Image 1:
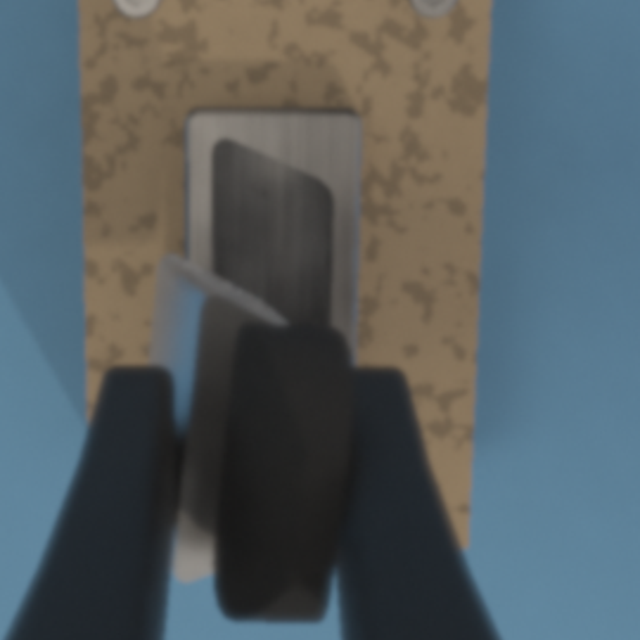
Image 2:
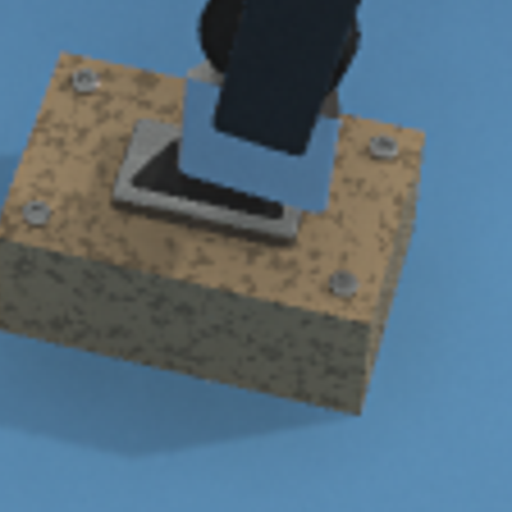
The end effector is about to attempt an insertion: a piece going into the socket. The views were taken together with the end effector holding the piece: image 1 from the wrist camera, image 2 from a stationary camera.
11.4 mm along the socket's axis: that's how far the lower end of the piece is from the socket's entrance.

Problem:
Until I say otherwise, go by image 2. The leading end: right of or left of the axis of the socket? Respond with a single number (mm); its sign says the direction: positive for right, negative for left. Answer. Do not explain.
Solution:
7.1

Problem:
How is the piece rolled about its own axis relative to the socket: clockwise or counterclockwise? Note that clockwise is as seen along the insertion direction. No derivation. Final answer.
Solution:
clockwise

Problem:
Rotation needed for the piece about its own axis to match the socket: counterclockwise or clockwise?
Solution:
counterclockwise

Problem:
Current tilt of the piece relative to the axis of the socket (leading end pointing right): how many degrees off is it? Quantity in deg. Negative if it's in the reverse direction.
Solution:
-3

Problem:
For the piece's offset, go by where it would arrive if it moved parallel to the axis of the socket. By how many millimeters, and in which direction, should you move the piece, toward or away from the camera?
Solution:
7.7 mm away from the camera

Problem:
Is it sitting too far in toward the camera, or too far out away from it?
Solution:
Too far in toward the camera

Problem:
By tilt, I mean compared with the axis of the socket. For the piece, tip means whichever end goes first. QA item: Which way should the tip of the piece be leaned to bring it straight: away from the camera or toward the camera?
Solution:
The tip should be leaned 14° away from the camera.

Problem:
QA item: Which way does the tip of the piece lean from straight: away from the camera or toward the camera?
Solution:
The tip leans 14° toward the camera.
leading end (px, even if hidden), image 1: x=204, y=386
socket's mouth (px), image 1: x=271, y=267
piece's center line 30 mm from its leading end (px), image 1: x=290, y=487
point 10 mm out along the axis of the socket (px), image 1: x=272, y=289
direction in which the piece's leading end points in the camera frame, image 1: [-0.21, -0.28, 0.94]
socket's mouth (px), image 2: x=214, y=175
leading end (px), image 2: x=261, y=173
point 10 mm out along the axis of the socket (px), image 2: x=216, y=136
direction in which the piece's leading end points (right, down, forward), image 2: [-0.04, 0.76, 0.64]
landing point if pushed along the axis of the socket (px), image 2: x=258, y=217
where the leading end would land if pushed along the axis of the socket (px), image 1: x=207, y=355

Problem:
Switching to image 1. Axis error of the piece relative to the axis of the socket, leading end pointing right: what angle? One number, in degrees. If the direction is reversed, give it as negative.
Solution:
-14

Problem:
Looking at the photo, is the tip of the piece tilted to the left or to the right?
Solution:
To the left.
